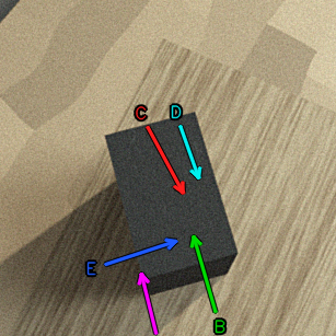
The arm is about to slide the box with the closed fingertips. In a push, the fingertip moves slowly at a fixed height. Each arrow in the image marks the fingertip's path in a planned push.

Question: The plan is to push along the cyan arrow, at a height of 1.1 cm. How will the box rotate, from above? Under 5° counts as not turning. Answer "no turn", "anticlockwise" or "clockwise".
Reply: clockwise
